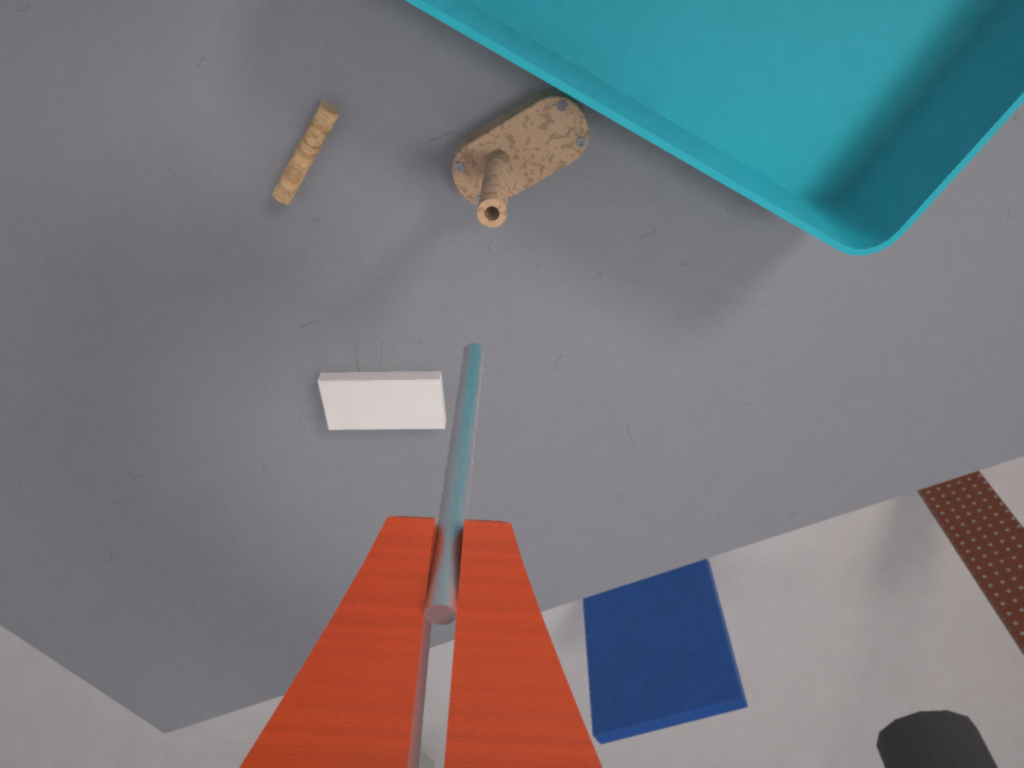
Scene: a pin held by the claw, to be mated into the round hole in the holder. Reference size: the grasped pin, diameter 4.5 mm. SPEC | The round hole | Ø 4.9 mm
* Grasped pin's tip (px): [473, 351]
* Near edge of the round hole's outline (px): [492, 206]
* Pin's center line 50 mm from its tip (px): [452, 518]
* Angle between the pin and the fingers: 25°
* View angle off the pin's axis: 33°
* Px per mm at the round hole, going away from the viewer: 3.0
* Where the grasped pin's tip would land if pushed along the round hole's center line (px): [492, 207]

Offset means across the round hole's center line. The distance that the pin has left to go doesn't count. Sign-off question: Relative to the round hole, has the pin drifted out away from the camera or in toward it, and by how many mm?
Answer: In toward the camera, 2 mm

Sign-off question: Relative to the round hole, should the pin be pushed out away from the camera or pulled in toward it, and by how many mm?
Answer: Out away from the camera, 2 mm
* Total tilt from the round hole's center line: 0°
